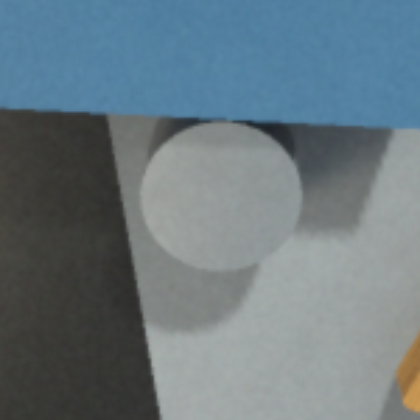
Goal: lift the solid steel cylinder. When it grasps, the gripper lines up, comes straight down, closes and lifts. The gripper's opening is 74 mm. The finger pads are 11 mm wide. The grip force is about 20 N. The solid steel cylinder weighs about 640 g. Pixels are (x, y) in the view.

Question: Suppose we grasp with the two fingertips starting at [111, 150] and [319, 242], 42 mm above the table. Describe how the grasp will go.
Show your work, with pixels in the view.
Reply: Way in: clear.
Between the pads: nothing. They close 5 mm short of it.
Answer: The fingers miss it, and close on air.
